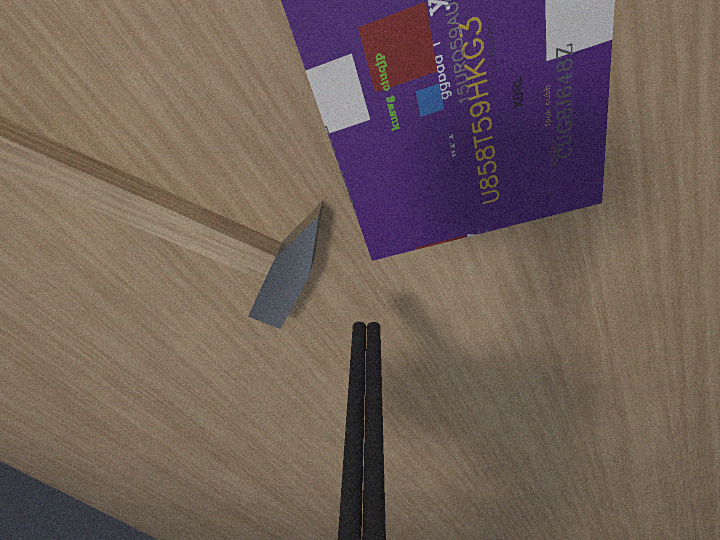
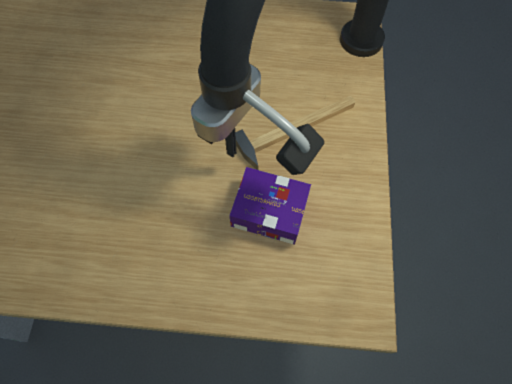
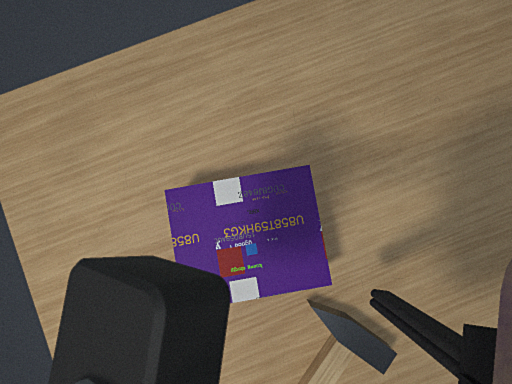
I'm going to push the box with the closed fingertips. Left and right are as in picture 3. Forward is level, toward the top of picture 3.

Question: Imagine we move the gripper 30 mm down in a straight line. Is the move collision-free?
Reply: Yes.
